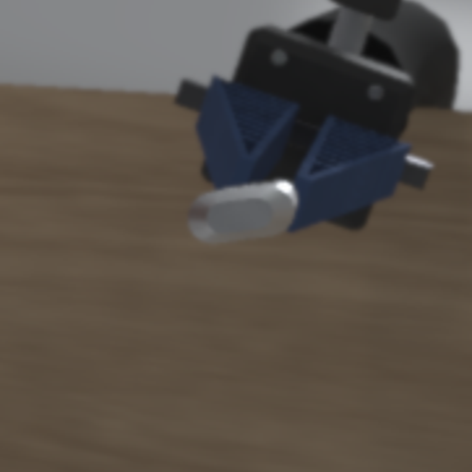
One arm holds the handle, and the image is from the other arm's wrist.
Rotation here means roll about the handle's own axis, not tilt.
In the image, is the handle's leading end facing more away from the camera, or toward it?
toward
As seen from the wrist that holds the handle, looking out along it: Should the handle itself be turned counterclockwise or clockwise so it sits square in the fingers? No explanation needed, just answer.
counterclockwise
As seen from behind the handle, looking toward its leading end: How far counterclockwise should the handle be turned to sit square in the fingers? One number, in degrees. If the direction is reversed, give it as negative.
+26.4
